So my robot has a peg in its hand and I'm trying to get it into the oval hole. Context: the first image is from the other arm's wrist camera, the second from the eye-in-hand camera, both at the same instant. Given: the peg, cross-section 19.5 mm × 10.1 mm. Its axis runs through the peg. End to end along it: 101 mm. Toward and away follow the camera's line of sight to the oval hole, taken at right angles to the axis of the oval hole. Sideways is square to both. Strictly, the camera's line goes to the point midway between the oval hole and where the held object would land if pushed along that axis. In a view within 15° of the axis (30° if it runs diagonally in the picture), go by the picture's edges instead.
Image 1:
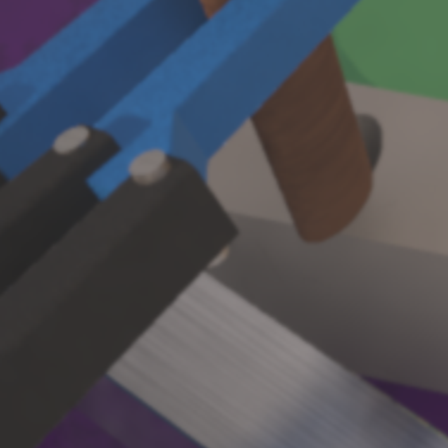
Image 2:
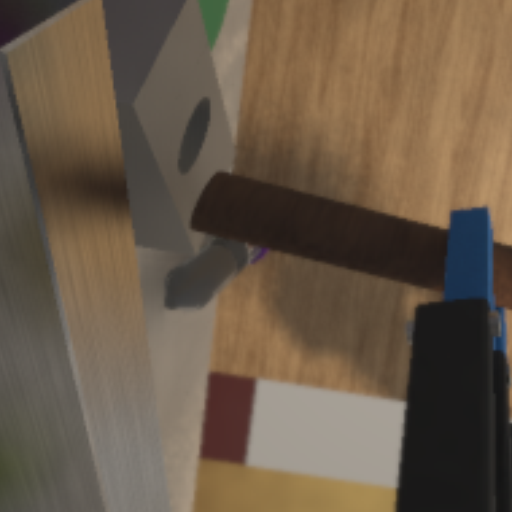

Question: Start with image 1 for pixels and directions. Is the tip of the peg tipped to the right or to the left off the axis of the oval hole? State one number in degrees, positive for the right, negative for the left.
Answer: -1
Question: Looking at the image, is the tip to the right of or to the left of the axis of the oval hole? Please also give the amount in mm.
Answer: left, 5.0 mm
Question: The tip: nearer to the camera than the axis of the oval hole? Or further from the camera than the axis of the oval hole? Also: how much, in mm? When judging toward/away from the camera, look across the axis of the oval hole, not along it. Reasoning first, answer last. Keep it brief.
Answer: Image 1: tip at (335, 202), oval hole at (346, 157)
Image 2: tip at (207, 199), oval hole at (195, 135)
Let g be the gap along the axis, d the offset away from image 1's camera, and s the offset to the right in image 1
s ≈ -5.0 mm
In image 1 it looks -7.5 mm out along the axis: 0.61 g + 0.8 d + 0.01 s = -7.5
In image 2 it looks 4.9 mm out along the axis: 0.94 g - 0.01 d + 0.33 s = 4.9
Solving: g = 6.8 mm, d = -14.5 mm
Answer: nearer, 14.5 mm
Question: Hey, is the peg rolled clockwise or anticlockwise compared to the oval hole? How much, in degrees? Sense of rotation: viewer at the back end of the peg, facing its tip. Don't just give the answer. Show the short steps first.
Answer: Across its tip, its midline runs from (304, 240) to (365, 165)
Matched to the oval hole, that would run from (318, 246) to (352, 160)
So it's rolled about 17° clockwise
Answer: clockwise, 17 degrees
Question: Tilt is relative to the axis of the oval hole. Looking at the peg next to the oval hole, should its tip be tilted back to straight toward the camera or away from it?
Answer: Its tip should be tilted back toward the camera.
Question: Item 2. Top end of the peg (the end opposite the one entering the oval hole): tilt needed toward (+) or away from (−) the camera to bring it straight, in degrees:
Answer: -5°
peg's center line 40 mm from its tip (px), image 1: (293, 82)
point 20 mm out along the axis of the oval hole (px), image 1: (324, 95)
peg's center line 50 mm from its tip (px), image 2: (411, 251)
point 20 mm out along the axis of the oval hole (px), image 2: (277, 150)
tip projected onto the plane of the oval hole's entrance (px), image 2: (178, 194)
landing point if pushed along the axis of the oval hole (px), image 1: (343, 222)
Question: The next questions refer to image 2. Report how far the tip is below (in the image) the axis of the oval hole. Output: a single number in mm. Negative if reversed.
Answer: 14.8
